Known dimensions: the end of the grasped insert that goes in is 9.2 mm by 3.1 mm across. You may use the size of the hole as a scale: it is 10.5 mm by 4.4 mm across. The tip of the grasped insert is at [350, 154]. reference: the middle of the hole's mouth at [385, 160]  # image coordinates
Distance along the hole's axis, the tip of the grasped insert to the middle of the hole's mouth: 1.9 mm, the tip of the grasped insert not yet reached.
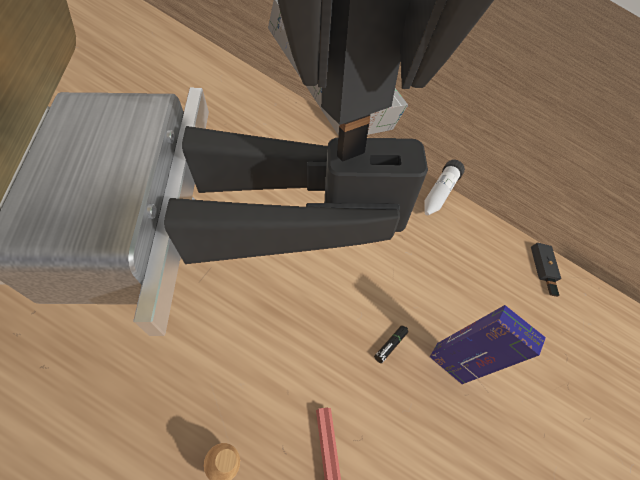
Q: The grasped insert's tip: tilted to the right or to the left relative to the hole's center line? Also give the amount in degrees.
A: 1 degree right

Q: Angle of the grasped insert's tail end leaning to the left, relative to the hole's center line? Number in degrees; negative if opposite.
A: 1

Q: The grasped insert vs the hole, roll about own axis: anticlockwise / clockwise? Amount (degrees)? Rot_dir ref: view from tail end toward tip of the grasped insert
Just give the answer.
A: 31 degrees anticlockwise

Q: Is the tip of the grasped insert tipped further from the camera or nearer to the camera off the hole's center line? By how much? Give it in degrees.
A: 8 degrees nearer

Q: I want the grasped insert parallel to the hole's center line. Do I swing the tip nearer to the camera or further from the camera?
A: Further

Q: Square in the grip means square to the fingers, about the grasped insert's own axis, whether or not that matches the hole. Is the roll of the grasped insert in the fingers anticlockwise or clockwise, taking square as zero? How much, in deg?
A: 31 degrees anticlockwise

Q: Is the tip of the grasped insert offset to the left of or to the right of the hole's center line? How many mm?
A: 11.5 mm left

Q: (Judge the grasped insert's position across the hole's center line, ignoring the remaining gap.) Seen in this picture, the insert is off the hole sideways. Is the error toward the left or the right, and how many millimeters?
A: Toward the left, 11.5 mm
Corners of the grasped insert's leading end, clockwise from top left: [337, 156], [359, 148], [364, 153], [342, 161]
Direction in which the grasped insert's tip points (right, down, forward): [-0.03, 0.64, 0.77]
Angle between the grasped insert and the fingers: 27 degrees
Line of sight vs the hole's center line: 42 degrees
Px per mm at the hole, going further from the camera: 2.3
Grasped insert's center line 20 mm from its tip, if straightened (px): [357, 107]
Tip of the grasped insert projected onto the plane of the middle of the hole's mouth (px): [350, 158]
